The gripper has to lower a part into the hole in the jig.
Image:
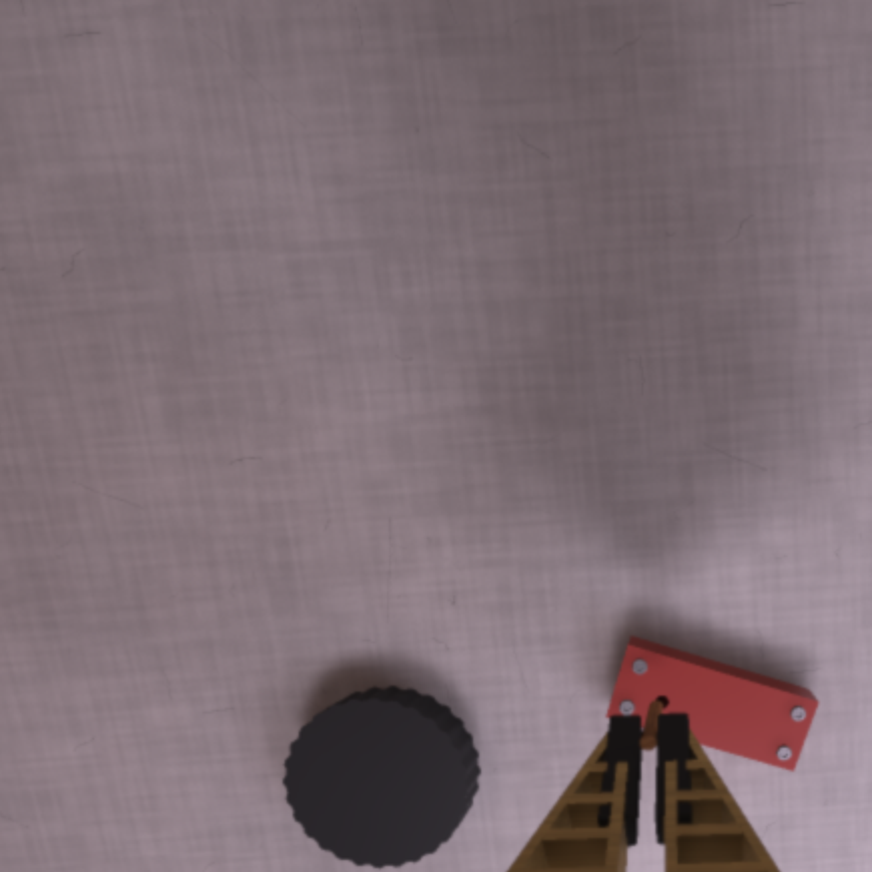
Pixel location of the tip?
(655, 707)
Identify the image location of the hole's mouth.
(662, 702)
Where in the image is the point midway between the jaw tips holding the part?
(650, 727)
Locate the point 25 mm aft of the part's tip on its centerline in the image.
(649, 737)
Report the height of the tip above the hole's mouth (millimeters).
13.9 mm
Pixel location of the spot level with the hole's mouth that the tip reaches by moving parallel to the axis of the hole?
(656, 692)
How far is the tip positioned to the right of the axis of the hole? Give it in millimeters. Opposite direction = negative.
-1.8
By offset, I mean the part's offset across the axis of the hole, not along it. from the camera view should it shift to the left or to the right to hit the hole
to the right
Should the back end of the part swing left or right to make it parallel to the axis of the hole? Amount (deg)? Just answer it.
right, 3°
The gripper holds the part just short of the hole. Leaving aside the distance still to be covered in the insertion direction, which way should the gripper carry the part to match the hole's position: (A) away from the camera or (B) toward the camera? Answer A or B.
A
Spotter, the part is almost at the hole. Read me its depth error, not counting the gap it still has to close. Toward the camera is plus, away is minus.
+3.0 mm
